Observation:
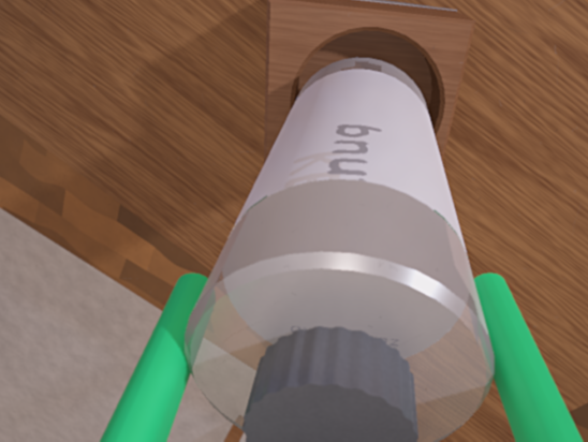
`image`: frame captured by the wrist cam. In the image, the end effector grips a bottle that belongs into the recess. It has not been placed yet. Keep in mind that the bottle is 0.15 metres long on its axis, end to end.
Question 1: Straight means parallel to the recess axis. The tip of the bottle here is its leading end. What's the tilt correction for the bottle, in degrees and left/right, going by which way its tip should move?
5° left
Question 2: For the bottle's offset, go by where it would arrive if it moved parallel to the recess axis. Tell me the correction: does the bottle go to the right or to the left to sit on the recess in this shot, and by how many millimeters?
To the right, 4.6 millimeters
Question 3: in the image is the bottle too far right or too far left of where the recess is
too far left
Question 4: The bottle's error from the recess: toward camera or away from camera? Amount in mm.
Away from camera, 4.7 mm.
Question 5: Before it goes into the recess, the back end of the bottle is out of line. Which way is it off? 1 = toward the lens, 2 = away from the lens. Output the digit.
2
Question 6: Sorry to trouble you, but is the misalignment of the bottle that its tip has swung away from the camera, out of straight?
No
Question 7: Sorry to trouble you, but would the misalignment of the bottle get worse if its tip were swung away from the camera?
No
